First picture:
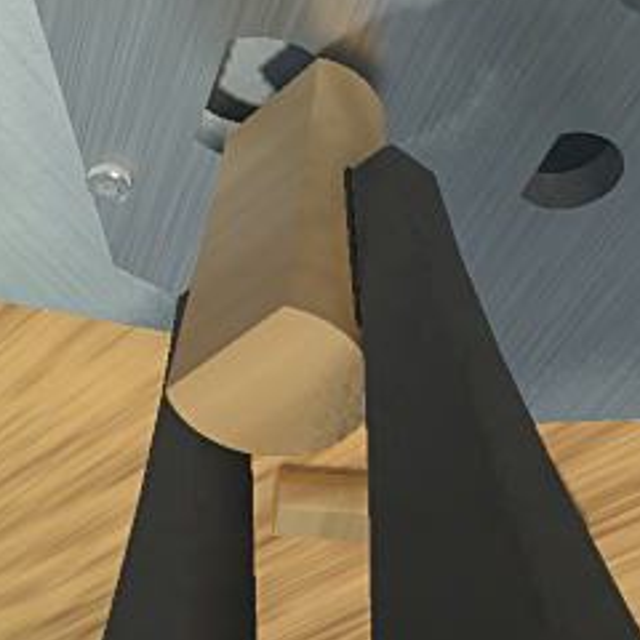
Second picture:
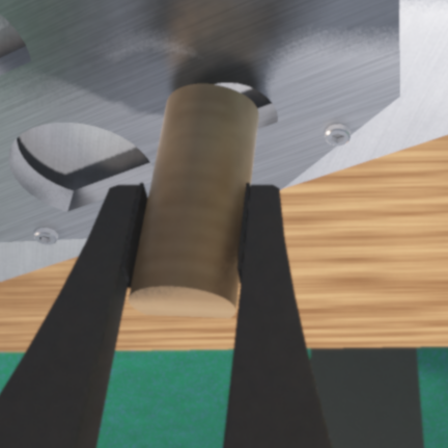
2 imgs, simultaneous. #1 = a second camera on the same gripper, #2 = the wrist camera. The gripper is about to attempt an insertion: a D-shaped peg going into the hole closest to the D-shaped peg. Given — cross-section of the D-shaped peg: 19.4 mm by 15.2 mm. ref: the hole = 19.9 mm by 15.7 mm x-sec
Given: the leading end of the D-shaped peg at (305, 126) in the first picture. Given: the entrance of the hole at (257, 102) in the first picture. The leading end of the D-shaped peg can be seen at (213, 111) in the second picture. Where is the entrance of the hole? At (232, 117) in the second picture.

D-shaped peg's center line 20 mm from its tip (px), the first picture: (290, 228)
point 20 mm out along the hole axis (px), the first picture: (254, 222)
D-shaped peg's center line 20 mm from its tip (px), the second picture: (200, 195)
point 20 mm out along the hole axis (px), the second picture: (223, 187)
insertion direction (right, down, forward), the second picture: [0.00, -0.76, 0.65]
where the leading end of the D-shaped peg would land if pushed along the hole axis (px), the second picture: (214, 100)
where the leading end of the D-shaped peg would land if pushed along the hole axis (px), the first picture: (304, 108)
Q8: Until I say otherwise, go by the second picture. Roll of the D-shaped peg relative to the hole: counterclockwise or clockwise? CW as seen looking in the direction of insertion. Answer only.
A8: clockwise
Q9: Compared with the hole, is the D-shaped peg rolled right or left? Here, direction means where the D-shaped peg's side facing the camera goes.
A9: right
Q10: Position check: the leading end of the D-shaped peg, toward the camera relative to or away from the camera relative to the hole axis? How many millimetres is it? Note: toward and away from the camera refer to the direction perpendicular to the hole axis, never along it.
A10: toward, 4.1 mm
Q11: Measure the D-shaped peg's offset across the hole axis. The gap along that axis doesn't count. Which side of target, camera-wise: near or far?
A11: Near.
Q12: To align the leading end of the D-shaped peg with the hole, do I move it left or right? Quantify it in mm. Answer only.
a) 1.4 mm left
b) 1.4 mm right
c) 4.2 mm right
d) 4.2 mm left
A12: c
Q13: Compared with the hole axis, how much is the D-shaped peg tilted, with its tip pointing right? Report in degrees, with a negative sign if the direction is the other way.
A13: 0.7
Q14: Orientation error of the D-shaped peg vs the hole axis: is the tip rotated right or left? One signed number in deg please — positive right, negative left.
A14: 0.7
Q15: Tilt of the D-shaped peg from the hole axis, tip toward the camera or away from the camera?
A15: toward
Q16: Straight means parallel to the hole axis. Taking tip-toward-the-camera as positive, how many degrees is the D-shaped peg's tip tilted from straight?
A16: 11.0 degrees
